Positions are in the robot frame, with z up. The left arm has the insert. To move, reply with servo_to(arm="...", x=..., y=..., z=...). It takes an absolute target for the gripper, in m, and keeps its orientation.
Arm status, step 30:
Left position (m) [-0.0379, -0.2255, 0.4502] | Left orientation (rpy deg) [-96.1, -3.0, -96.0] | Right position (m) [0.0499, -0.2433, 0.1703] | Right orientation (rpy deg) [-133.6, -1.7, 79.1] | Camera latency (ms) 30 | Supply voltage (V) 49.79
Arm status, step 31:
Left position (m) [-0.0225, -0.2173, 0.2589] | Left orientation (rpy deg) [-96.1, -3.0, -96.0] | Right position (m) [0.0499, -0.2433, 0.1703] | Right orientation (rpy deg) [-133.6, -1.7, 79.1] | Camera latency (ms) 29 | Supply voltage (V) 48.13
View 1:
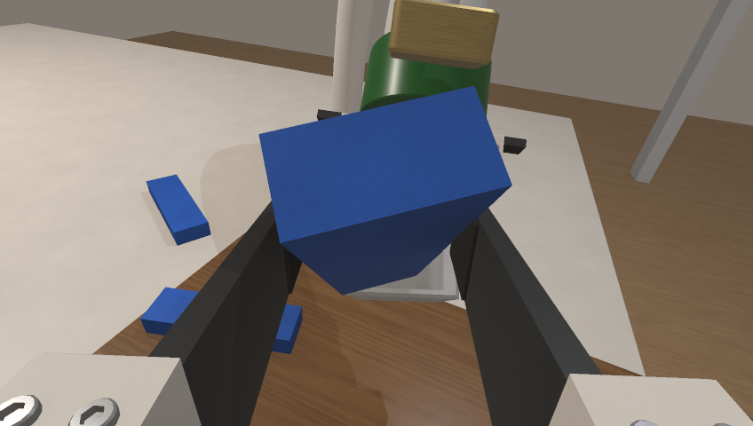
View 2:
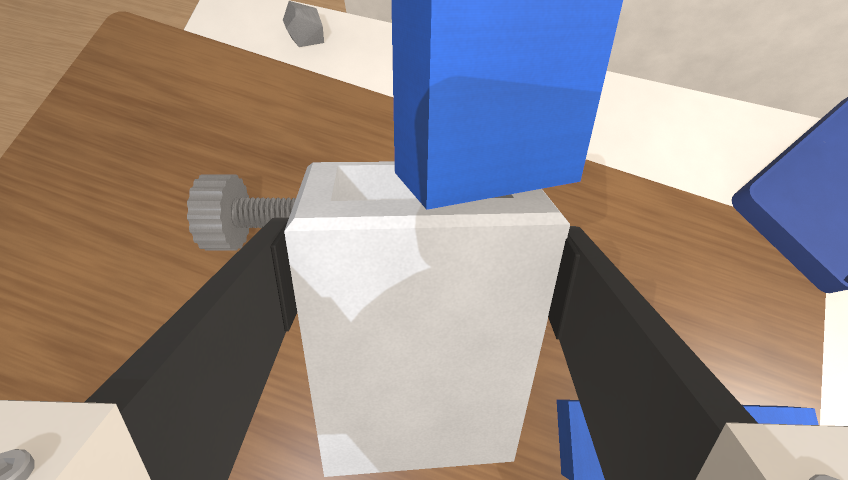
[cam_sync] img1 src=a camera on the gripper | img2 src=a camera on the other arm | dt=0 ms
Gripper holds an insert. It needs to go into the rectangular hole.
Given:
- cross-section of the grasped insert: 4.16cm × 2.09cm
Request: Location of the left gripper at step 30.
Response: [-0.0379, -0.2255, 0.4502]
